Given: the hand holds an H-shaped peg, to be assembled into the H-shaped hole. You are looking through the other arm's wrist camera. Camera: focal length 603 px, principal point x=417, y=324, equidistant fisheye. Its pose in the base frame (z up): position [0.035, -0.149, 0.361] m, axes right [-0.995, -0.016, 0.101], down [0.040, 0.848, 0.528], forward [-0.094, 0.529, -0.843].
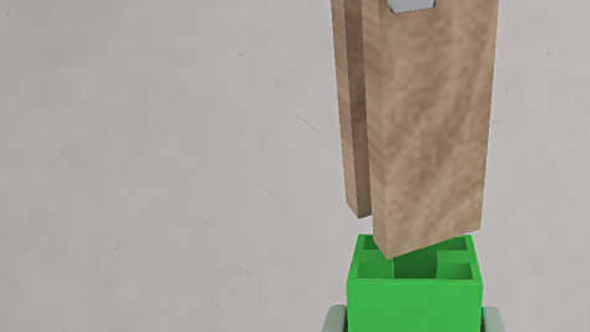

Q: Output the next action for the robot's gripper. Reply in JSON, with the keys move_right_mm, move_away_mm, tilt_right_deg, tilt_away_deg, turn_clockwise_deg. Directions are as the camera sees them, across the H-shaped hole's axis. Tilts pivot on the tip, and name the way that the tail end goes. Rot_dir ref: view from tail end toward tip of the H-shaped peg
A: {"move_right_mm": 1.0, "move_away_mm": -6.4, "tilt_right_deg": 0, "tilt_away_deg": 18, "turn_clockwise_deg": 27}
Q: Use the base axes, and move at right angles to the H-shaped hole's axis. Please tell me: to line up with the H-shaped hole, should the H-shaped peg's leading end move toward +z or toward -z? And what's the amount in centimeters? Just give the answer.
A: 0.65 cm +z
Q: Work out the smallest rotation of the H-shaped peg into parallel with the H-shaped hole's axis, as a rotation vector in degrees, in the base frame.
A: [18, 0, -2]
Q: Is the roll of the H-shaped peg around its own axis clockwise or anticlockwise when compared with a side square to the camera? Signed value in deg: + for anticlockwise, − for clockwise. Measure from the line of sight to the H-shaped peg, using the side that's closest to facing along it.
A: 27
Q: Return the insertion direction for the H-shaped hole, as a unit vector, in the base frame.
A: [0.00, 1.00, 0.04]
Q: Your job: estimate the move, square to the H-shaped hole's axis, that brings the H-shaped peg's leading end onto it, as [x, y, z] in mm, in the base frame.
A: [-0.3, -0.3, 6.5]
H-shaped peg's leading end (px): x=411, y=216
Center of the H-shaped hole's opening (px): x=414, y=255
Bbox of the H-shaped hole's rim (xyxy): [357, 236, 471, 279]
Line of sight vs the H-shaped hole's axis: 67 degrees
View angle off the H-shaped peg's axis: 53 degrees
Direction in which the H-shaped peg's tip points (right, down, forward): [0.00, 0.67, 0.74]
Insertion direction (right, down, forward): [-0.01, 0.87, 0.49]
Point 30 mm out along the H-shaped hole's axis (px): x=416, y=135
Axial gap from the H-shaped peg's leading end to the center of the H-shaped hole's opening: 0.79 cm
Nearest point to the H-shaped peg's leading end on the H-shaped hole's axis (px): x=415, y=225
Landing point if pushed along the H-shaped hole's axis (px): x=411, y=246
